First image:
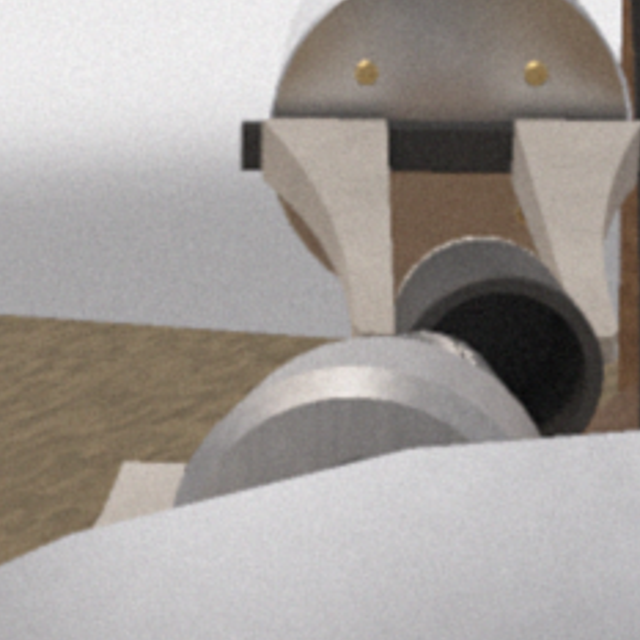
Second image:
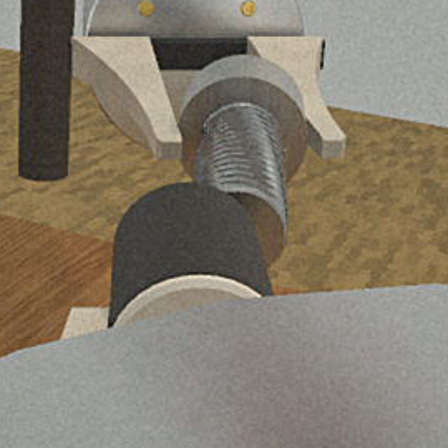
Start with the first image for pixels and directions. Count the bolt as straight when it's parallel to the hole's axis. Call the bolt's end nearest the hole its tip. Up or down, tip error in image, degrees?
Down 3°
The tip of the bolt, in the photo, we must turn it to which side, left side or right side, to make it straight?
left
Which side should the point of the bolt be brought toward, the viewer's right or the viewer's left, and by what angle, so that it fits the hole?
The viewer's left, 7°
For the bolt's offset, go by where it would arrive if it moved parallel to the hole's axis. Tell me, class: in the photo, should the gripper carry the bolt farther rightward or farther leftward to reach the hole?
It should carry it farther rightward.
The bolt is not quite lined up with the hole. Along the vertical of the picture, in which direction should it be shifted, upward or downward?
Upward
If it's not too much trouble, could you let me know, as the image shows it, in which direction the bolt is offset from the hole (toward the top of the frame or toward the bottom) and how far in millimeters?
Toward the bottom of the frame, 2.0 mm
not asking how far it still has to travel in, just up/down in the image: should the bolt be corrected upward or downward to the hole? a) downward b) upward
b
